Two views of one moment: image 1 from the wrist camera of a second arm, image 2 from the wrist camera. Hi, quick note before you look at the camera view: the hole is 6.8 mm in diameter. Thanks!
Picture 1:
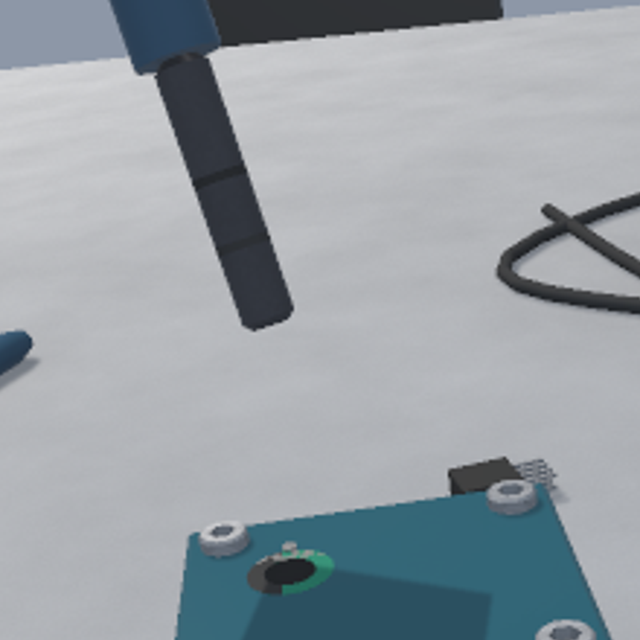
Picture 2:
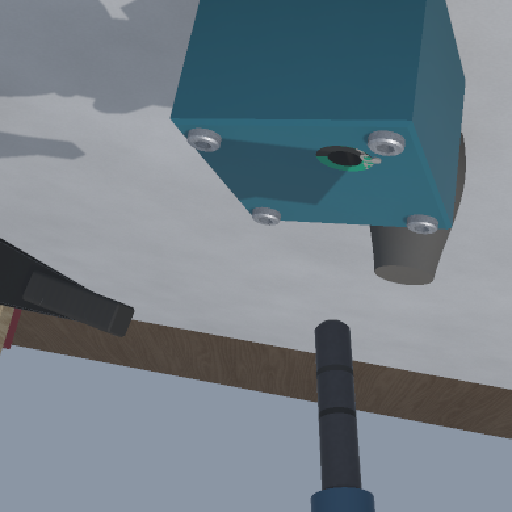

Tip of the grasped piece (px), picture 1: (271, 324)
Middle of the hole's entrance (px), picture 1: (290, 571)
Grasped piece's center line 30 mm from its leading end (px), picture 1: (178, 58)
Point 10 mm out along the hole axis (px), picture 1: (277, 501)
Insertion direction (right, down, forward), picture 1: [0.12, 0.86, 0.50]
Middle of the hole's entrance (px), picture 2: (344, 158)
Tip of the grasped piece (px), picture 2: (332, 325)
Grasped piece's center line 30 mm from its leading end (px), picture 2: (342, 498)
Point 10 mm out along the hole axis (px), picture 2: (337, 206)
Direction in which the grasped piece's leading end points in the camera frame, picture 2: [0.00, -0.76, 0.65]
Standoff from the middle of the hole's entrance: 31.8 mm
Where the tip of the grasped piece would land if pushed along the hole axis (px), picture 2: (355, 165)
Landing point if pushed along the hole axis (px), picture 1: (312, 562)
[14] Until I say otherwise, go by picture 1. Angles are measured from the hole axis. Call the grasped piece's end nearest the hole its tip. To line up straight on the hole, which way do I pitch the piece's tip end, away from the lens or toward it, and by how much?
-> Away from the lens, 15°
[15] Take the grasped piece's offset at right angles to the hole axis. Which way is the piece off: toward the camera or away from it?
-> Away from the camera, 1.3 mm.
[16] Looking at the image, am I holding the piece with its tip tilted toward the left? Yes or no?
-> No
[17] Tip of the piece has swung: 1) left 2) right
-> 2
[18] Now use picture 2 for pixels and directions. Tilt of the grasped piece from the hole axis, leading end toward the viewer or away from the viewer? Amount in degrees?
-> Away, 14°
